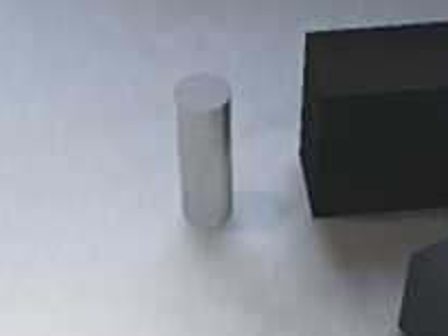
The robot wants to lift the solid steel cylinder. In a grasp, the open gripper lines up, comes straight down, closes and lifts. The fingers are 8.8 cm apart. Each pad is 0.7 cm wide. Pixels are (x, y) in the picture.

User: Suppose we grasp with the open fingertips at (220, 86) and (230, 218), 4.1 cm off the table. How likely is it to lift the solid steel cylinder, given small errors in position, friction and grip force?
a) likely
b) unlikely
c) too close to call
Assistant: c
